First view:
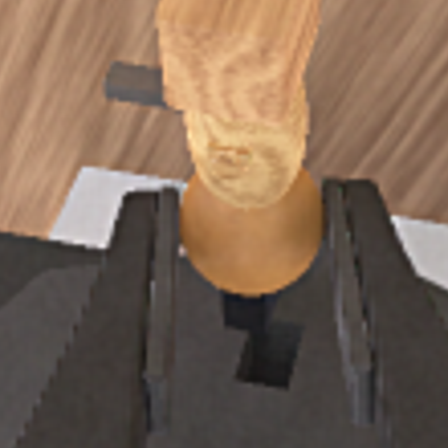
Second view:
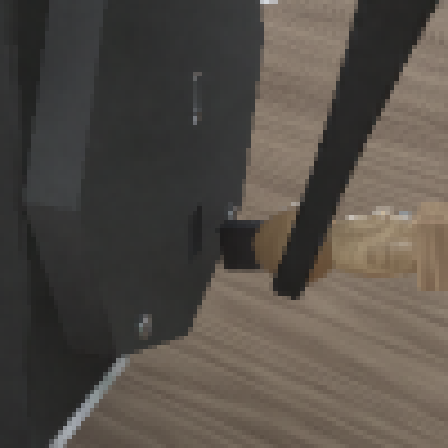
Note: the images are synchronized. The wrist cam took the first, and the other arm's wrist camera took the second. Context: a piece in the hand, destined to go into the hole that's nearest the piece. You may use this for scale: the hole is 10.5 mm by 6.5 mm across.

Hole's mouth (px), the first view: (270, 351)
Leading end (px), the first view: (255, 301)
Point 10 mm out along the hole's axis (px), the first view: (271, 294)
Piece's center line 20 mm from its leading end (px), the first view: (250, 196)
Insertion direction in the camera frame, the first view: [-0.02, 0.76, 0.65]
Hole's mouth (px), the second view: (195, 233)
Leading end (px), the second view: (224, 244)
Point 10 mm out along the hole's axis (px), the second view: (242, 240)
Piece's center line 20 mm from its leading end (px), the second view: (318, 245)
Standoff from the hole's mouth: 0.0053 m
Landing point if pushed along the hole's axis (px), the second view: (199, 240)
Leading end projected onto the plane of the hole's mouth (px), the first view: (254, 331)

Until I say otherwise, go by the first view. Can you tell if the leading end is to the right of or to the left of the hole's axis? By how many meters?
0.0019 m left

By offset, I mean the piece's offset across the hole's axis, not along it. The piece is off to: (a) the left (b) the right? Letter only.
a

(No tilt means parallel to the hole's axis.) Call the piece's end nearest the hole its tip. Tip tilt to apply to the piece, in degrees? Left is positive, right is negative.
+2°

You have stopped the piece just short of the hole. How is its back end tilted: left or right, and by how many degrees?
Left, 2°

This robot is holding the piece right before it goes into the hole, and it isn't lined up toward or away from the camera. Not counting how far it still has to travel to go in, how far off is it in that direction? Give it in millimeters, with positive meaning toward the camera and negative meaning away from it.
-3.2 mm

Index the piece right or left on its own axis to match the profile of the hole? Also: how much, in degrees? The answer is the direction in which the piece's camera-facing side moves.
2° right

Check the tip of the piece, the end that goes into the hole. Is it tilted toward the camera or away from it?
Away from it

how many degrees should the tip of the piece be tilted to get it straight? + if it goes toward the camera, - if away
+8°

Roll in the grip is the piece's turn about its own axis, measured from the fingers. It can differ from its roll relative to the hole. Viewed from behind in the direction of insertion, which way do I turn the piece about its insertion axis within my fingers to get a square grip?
Anticlockwise

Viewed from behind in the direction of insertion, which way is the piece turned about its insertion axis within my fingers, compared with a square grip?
Clockwise
